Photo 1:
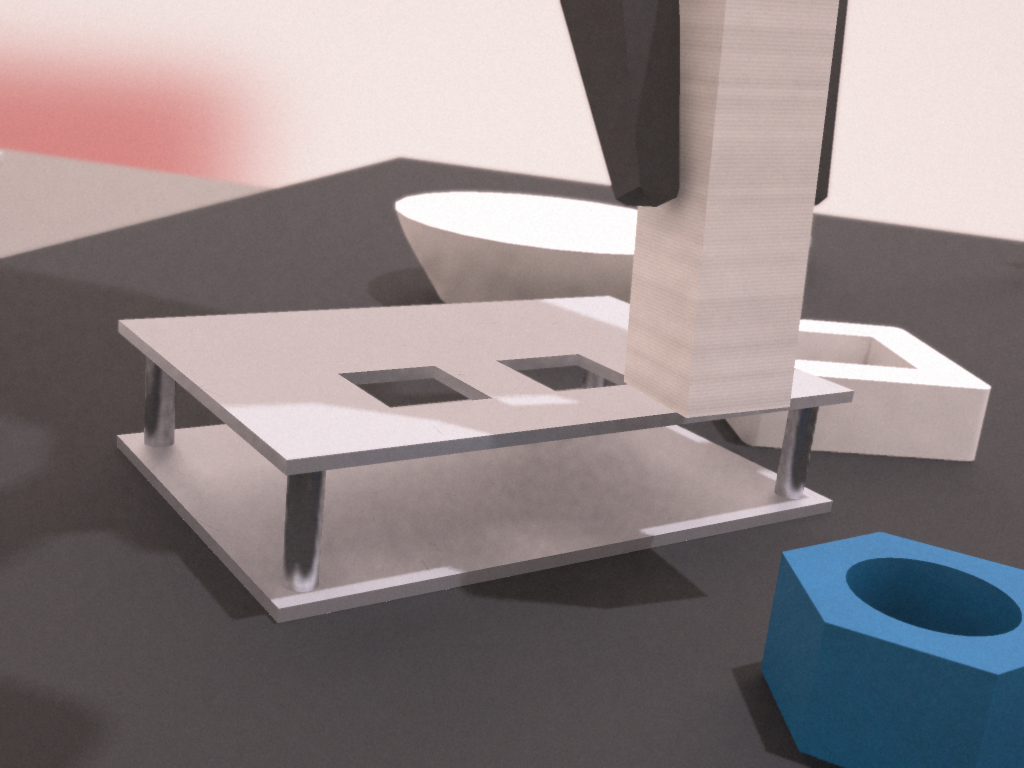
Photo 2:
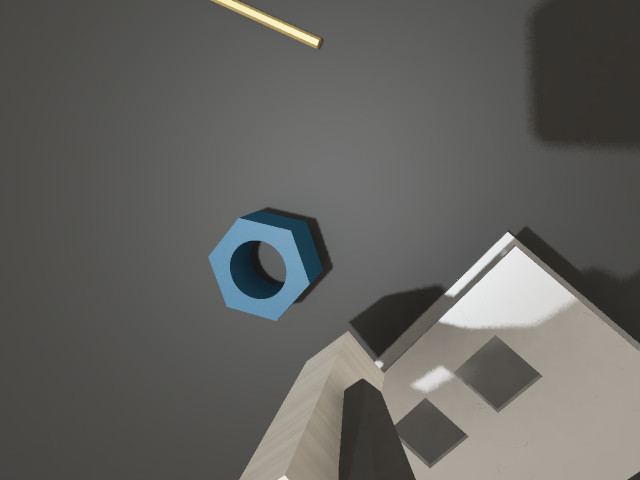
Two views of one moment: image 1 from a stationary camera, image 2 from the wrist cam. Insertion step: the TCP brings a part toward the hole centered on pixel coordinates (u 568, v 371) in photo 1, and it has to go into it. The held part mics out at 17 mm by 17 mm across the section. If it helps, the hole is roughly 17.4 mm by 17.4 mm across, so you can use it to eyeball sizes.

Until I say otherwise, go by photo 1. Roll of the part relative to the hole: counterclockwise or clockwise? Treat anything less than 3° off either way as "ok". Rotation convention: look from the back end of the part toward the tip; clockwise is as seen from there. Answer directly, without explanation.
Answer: clockwise
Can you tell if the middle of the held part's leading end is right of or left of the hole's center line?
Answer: right
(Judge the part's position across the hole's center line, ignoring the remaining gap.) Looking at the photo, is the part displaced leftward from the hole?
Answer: No
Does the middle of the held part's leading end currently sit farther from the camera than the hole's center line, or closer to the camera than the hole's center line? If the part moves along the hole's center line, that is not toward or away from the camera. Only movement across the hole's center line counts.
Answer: closer
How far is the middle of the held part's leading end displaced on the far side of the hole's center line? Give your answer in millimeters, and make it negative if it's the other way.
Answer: -26
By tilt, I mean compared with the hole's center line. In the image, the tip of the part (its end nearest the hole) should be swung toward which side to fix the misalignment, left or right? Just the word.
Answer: left
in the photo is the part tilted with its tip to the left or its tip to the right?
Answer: right
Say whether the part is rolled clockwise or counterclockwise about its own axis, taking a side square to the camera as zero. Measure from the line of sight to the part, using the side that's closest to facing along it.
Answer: counterclockwise
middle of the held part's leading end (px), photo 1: [704, 394]
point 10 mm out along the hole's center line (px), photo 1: [575, 313]
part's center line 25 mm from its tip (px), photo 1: [722, 219]
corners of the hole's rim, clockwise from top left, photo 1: [496, 360], [578, 354], [641, 383], [556, 391]
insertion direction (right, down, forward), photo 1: [-0.10, 0.95, 0.29]
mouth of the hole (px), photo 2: [427, 433]
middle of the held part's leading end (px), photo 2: [345, 367]
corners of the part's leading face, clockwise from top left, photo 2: [306, 361], [348, 330], [384, 374], [342, 403]
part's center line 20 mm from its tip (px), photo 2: [332, 402]
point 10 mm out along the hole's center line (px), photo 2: [425, 454]
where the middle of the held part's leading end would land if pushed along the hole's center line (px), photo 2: [349, 357]
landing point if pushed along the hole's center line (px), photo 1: [697, 439]
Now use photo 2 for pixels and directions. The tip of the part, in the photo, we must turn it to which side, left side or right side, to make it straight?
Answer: right
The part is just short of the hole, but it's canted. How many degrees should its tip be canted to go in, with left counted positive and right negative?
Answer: -2.6°
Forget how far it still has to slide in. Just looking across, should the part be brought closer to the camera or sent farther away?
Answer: farther away
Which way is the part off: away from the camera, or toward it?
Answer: toward
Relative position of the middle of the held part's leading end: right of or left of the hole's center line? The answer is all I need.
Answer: left
